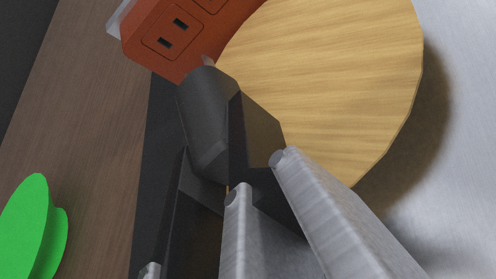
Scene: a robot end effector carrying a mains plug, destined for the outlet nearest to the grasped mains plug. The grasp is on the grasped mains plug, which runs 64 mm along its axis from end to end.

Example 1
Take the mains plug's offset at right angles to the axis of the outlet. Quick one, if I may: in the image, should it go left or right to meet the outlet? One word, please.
left
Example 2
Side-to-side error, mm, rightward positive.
7 mm
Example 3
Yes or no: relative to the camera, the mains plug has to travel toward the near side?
Yes
